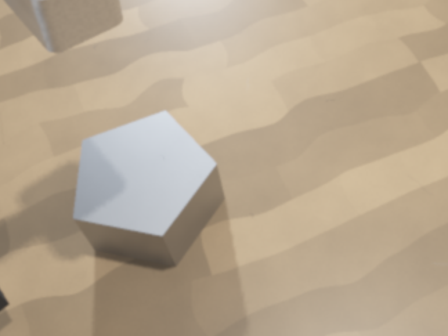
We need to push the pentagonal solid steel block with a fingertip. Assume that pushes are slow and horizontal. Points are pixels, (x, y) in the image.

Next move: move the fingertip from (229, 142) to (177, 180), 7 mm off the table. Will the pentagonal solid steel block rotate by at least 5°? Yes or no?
No
